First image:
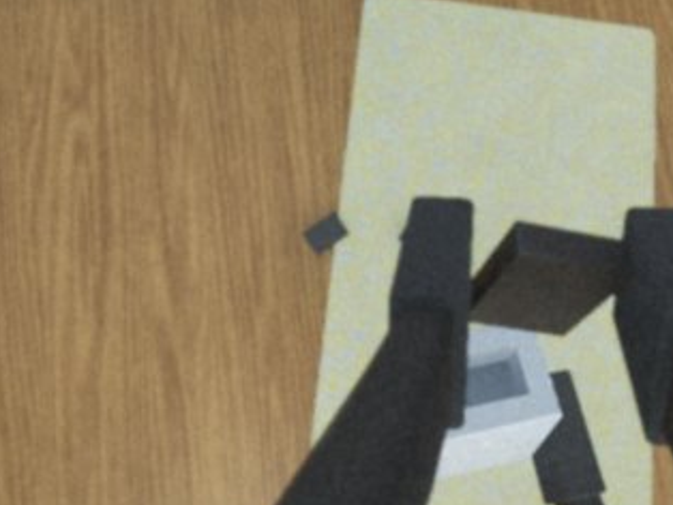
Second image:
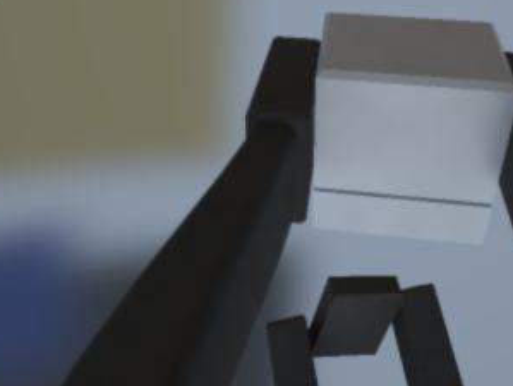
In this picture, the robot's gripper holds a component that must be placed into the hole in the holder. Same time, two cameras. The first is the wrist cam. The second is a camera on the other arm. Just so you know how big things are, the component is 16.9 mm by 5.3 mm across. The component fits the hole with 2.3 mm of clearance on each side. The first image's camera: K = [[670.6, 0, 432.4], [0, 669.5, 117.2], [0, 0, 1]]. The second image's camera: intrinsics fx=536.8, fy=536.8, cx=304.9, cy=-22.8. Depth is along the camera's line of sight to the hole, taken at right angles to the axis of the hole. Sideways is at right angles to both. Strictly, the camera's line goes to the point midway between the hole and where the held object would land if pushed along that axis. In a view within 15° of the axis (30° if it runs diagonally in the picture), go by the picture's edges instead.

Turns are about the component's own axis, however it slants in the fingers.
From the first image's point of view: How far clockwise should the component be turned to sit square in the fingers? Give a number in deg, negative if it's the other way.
+2
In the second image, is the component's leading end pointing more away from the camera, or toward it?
Toward
